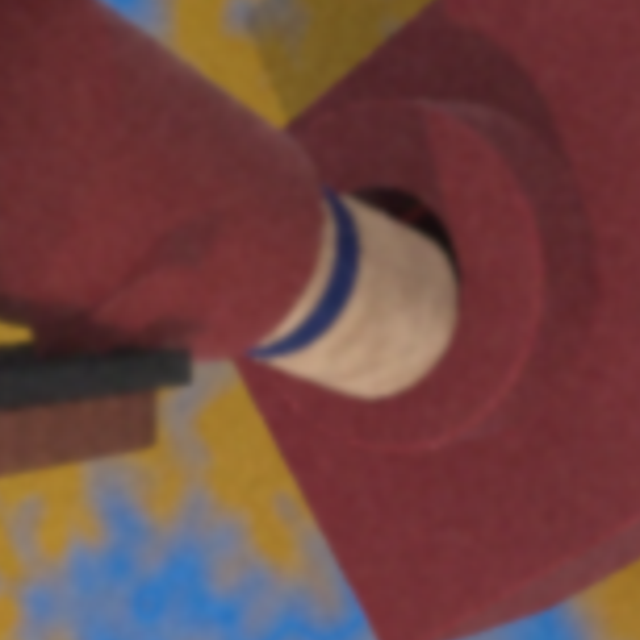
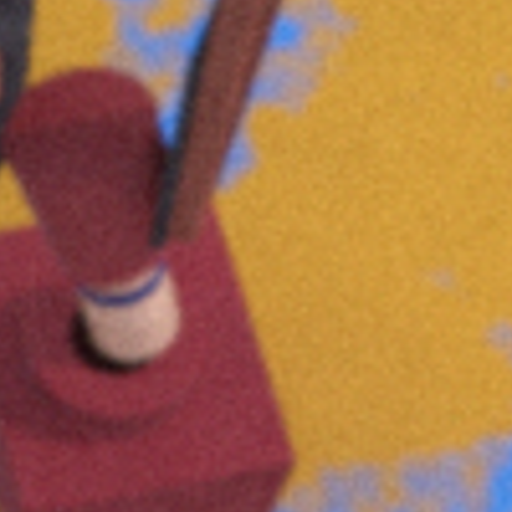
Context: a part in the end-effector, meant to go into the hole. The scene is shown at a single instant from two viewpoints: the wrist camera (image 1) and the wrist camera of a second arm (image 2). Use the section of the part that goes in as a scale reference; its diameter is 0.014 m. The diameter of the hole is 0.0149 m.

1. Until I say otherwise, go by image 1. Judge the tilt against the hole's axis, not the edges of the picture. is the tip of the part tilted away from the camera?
yes
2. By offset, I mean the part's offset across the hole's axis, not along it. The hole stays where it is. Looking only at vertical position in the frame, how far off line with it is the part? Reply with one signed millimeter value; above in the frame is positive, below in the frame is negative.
-3.0 mm
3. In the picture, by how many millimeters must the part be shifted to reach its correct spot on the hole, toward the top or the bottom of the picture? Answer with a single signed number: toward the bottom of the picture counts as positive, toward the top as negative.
-3.0 mm
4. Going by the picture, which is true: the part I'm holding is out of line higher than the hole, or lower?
lower
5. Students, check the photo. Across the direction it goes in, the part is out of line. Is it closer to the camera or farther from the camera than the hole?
Closer
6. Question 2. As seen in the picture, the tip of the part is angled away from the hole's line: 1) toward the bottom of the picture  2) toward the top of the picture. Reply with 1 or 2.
1
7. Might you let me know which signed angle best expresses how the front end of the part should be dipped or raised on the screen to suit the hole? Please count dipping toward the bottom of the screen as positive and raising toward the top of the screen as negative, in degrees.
-17°
